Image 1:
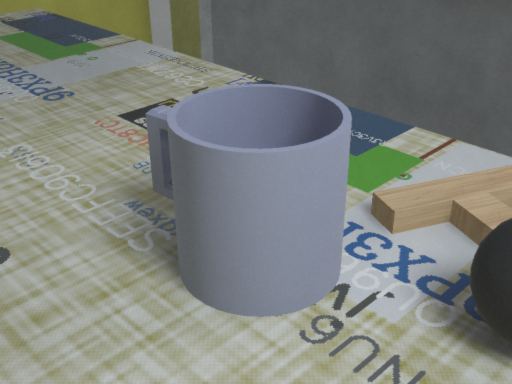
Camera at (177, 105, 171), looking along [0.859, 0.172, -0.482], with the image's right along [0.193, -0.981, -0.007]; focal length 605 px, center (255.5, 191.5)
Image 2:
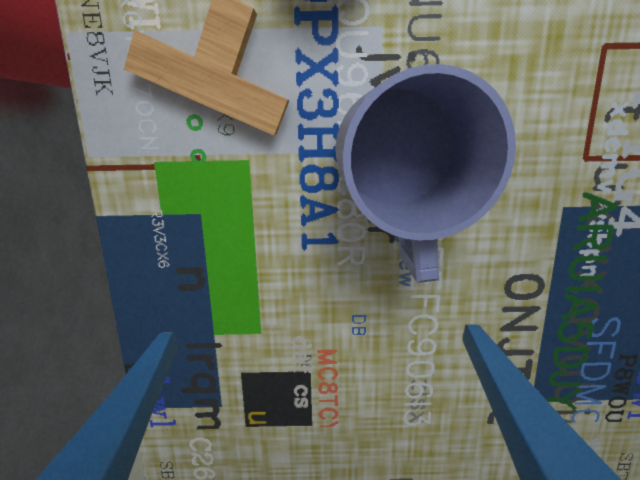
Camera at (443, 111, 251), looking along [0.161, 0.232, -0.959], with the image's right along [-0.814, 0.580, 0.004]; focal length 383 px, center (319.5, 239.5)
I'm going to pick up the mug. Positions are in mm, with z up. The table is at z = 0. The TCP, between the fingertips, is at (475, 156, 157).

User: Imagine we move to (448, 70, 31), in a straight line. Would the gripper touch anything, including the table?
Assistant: Yes

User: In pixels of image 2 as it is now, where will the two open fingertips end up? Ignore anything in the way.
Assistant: (190, 69) and (341, 65)

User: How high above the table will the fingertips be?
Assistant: 31 mm

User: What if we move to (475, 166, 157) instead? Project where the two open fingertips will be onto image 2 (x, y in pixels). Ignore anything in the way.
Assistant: (198, 363) and (480, 356)

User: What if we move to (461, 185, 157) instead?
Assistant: (280, 385) and (556, 378)

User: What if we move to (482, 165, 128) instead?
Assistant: (206, 323) and (429, 317)

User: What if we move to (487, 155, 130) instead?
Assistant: (177, 312) and (406, 306)

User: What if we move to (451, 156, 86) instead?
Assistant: (272, 226) and (452, 221)

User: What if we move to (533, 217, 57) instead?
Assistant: (231, 374) and (367, 370)

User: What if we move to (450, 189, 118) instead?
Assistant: (318, 313) and (526, 308)
